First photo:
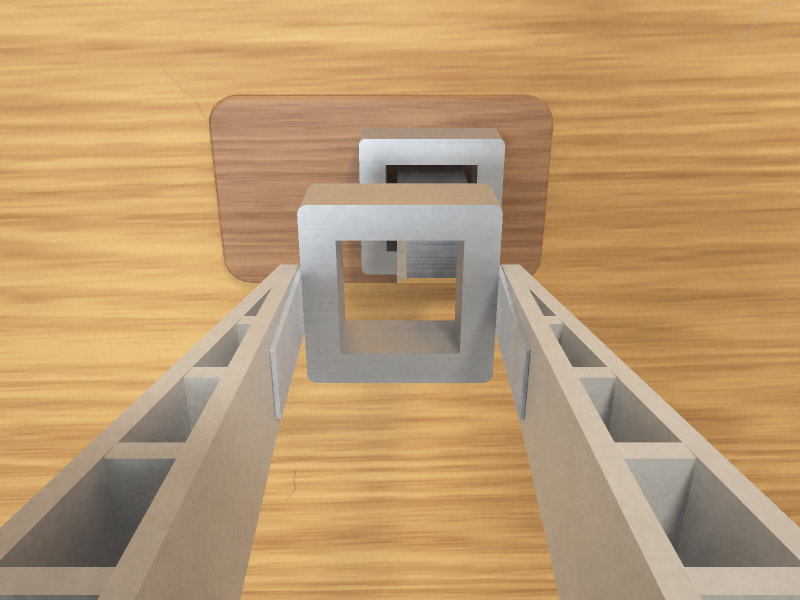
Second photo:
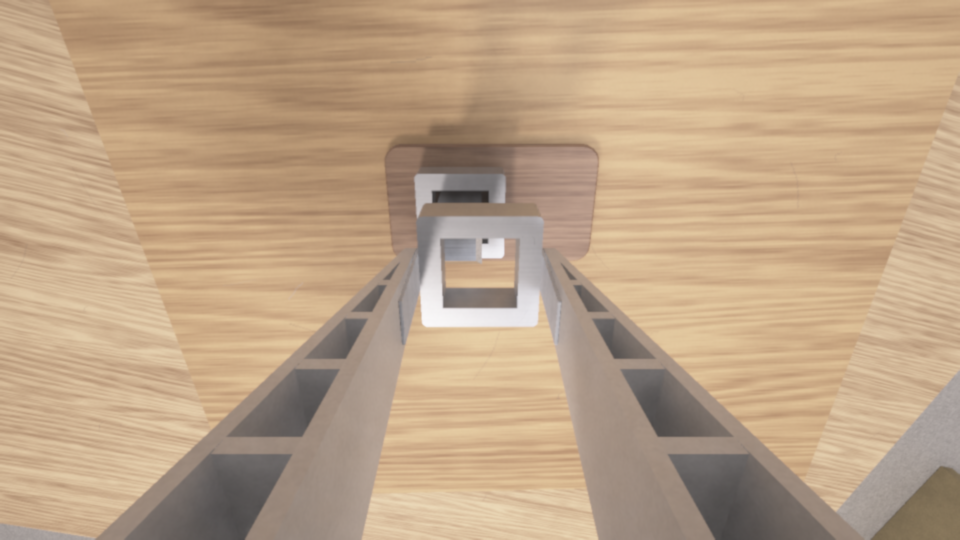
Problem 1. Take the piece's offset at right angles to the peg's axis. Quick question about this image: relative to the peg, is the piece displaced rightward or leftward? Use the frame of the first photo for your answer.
It's displaced leftward.

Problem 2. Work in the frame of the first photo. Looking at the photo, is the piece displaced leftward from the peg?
Yes

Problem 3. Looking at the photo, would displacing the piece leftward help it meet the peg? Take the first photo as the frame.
No
